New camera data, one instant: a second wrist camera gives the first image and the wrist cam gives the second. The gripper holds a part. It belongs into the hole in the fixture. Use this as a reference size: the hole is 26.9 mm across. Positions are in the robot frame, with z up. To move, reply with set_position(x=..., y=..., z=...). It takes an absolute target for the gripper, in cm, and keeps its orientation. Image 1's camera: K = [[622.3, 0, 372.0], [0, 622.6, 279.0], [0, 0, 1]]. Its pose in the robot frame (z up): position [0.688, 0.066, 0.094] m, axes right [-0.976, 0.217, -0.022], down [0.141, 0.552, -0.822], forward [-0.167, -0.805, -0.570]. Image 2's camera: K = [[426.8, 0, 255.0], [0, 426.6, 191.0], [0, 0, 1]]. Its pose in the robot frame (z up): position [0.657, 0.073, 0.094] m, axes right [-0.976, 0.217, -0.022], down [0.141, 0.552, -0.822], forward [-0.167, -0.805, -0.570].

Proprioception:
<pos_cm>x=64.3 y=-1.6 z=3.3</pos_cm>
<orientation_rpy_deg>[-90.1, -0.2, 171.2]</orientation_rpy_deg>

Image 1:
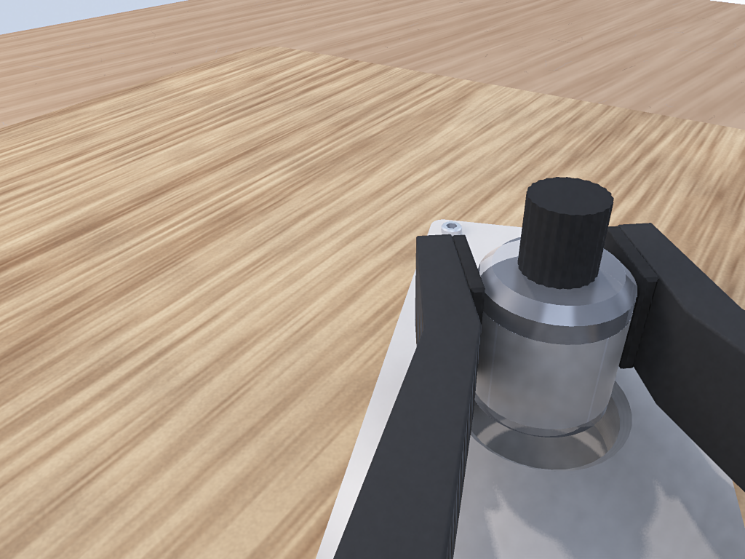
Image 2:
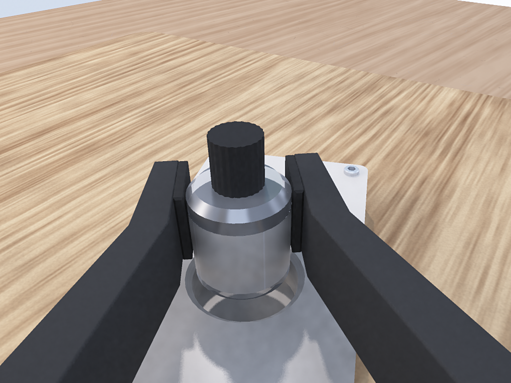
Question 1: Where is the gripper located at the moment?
x=64.3 y=-1.6 z=3.3

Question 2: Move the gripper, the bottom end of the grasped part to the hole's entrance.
set_position(x=64.3, y=-1.4, z=3.3)
